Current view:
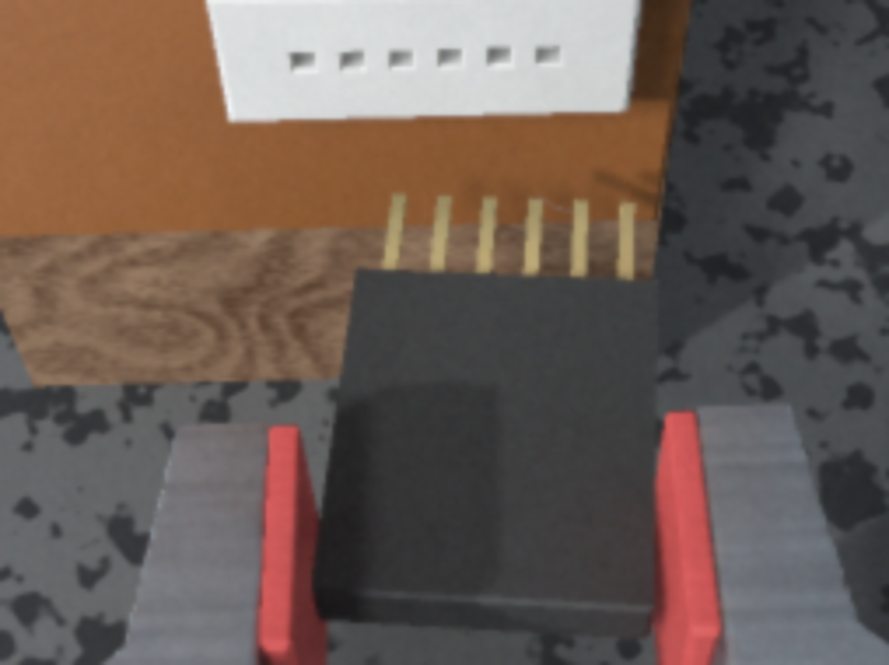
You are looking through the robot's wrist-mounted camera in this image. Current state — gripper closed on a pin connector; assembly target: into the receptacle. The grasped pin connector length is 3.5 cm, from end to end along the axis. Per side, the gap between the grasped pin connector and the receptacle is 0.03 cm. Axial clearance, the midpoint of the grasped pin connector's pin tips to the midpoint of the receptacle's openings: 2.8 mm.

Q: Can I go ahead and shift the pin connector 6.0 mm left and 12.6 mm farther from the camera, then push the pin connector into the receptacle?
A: Not yet. That move goes the wrong way. Swing the pin connector's rear end 6° right, pivoting on its leading end. Shift the pin connector 6.0 mm left and 12.6 mm closer to the camera. Then guide it straight in.
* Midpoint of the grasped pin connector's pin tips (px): (512, 202)
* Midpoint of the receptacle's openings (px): (426, 59)
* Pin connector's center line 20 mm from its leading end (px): (496, 419)
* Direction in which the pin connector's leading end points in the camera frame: [0.08, -0.83, 0.55]
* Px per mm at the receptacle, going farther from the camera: 10.2
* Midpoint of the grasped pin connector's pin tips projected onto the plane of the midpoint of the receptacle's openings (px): (511, 174)
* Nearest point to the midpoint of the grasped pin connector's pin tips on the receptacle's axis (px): (427, 88)
